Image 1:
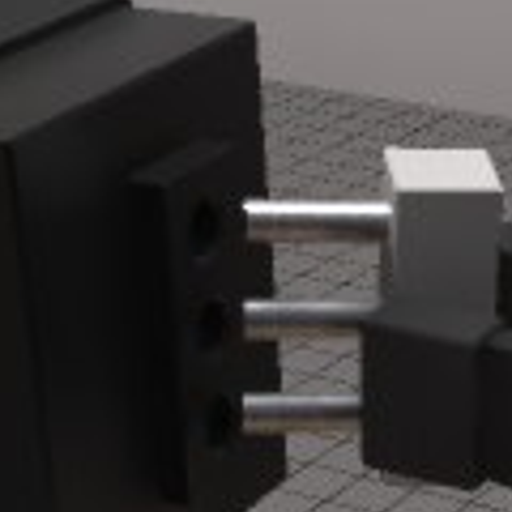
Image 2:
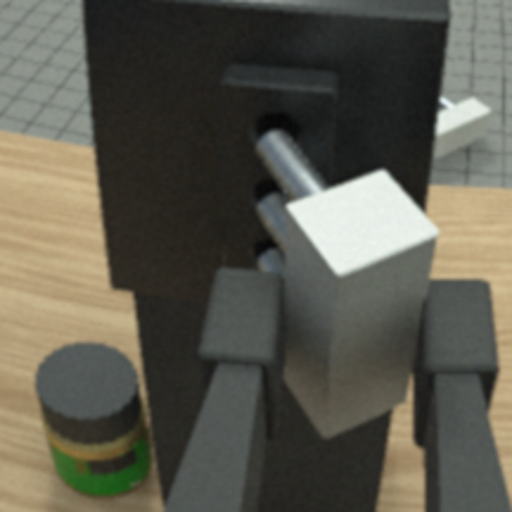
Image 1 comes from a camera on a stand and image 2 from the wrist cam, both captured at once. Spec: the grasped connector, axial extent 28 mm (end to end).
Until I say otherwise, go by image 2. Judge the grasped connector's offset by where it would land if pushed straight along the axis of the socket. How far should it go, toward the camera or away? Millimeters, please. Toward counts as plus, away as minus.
-2 mm

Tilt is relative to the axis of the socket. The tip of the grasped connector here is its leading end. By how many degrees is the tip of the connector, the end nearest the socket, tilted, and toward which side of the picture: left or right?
33.1° to the left

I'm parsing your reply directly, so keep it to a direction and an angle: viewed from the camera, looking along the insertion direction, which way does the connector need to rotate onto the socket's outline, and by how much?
clockwise 1.6°

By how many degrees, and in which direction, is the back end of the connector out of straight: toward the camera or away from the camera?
1.6°, away from the camera

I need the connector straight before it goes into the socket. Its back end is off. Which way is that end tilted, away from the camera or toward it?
Away from the camera.

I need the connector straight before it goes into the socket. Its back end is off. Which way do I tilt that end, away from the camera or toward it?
Toward the camera.
